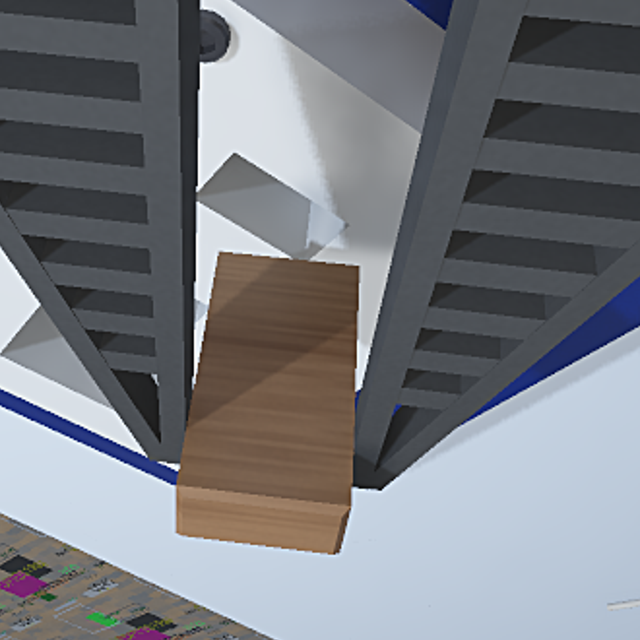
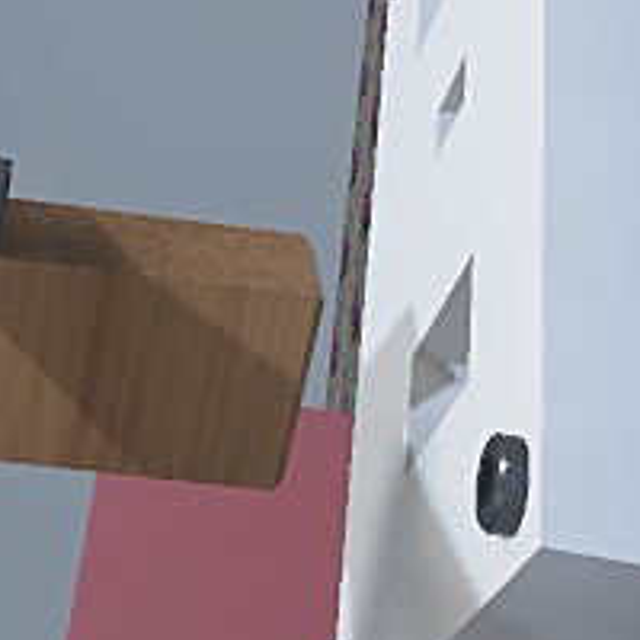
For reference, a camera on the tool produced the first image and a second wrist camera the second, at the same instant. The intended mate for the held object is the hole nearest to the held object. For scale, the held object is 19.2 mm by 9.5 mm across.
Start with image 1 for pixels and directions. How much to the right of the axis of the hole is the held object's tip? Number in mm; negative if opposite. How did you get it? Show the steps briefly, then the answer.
Tip at (286, 280), hole at (270, 211)
Gap along the axis ≈ 11.0 mm
Pushed straight in, it lands at (293, 225)
Its miss has a component of 24.0 px right
Scale that way ≈ 6.88 px/mm
Offset = 24.0 / 6.88 = 3.5 mm
=> 3.5

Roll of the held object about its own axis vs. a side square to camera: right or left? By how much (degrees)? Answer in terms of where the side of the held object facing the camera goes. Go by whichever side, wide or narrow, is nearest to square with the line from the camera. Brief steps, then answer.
Across its tip, its midline runs from (224, 273) to (348, 287)
Square to the camera, that would run from (224, 274) to (348, 286)
So it's rolled about 1° right
=> right, 1 degree

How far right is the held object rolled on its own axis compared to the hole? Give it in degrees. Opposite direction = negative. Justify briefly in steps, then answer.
Across its tip, its midline runs from (224, 273) to (348, 287)
Matched to the hole, that would run from (235, 249) to (334, 310)
So it's rolled about 32° left
=> -32

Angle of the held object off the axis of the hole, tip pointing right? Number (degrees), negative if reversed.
-1

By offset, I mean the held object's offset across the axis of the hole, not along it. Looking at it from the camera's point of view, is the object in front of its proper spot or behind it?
behind

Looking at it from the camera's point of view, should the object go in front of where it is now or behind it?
front

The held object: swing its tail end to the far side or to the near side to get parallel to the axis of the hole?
far side

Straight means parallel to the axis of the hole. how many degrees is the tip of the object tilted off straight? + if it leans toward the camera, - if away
-5°

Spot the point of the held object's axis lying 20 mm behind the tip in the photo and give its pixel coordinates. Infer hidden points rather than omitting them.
(274, 385)

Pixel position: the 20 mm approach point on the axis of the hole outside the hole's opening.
(255, 315)

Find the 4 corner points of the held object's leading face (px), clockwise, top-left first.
(225, 252), (352, 265), (344, 307), (223, 294)

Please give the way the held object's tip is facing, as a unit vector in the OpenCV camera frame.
[0.13, -0.75, 0.65]

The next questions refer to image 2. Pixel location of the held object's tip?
(299, 363)

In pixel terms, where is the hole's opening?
(437, 368)

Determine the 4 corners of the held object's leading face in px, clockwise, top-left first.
(314, 250), (324, 300), (284, 476), (276, 419)

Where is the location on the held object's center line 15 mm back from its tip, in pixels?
(124, 342)

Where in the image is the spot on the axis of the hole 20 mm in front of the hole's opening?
(200, 324)

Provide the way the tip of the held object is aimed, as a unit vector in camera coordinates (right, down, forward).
[0.98, 0.14, 0.12]

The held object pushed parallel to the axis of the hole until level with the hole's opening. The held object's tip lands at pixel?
(425, 386)

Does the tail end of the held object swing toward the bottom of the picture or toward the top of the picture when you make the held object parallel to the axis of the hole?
up

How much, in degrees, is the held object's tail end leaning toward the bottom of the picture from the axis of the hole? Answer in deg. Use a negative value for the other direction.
3

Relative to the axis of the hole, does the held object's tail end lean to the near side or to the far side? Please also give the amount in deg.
near side, 4 degrees

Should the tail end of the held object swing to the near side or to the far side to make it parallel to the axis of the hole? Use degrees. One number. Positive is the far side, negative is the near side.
4
